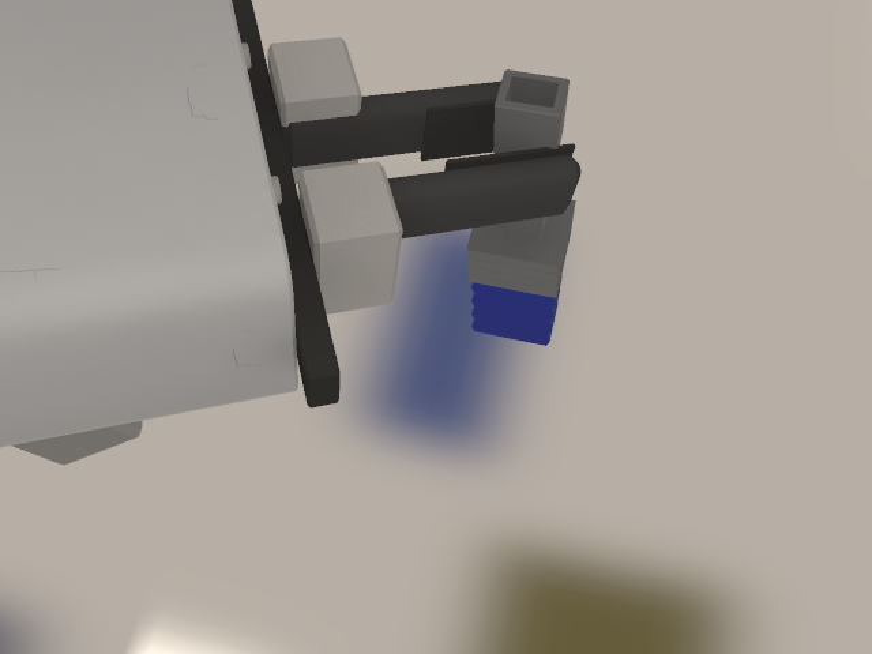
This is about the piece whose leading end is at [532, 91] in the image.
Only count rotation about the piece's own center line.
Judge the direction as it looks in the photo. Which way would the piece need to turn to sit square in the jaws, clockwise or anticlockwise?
Anticlockwise
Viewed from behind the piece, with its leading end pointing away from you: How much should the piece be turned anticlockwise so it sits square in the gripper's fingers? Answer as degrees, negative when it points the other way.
-29
